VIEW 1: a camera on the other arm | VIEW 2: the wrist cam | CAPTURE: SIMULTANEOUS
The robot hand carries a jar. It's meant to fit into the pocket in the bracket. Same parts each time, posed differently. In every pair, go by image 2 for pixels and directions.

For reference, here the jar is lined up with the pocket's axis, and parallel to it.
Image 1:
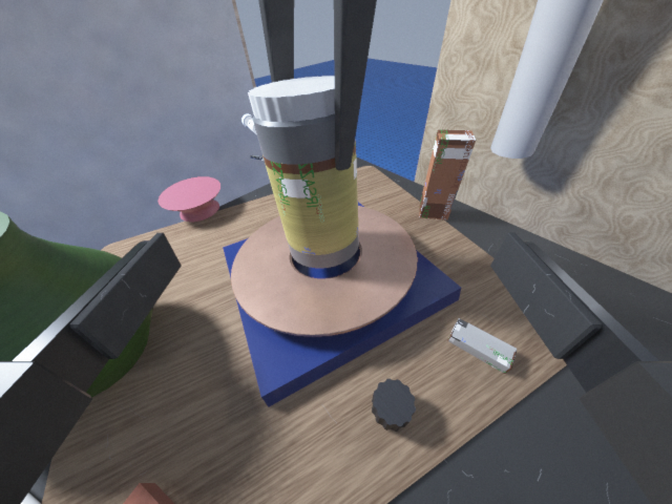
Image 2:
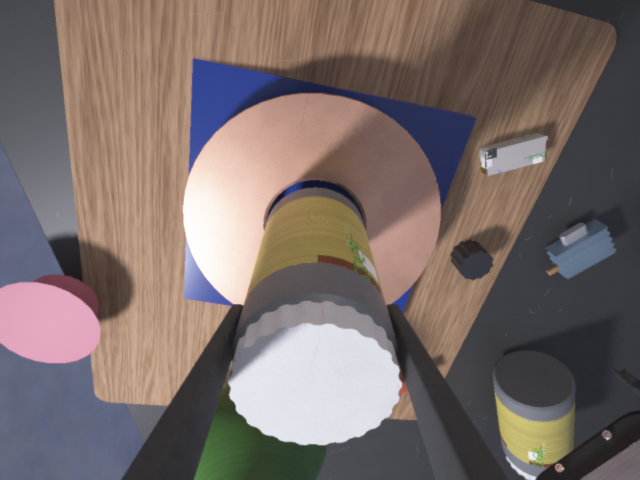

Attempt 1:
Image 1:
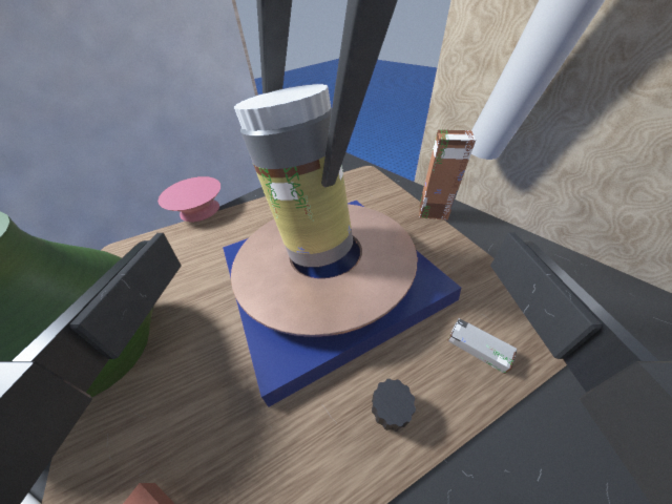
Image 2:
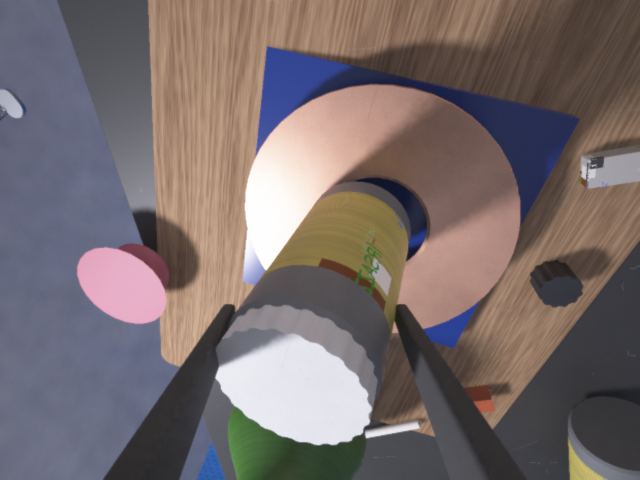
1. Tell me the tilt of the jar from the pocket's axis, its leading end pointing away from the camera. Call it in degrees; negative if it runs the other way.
-3
